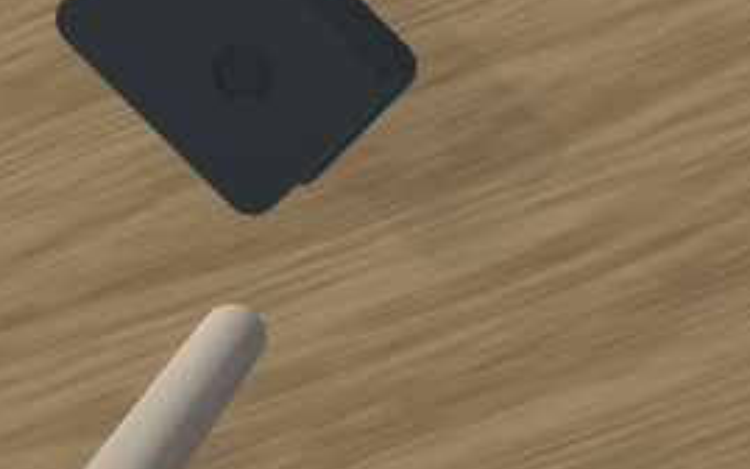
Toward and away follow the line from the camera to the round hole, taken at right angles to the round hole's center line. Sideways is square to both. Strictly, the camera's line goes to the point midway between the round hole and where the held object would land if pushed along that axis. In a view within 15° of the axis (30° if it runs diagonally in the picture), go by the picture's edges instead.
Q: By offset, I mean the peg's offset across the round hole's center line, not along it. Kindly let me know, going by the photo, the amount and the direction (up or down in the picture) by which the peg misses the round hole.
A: Down, 27 mm

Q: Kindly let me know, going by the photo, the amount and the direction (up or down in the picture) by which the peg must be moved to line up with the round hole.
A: Up, 27 mm

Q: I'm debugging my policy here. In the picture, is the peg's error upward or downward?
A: Downward

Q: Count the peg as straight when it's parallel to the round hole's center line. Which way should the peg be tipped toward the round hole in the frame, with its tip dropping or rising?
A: dropping

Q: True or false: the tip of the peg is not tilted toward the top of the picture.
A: False
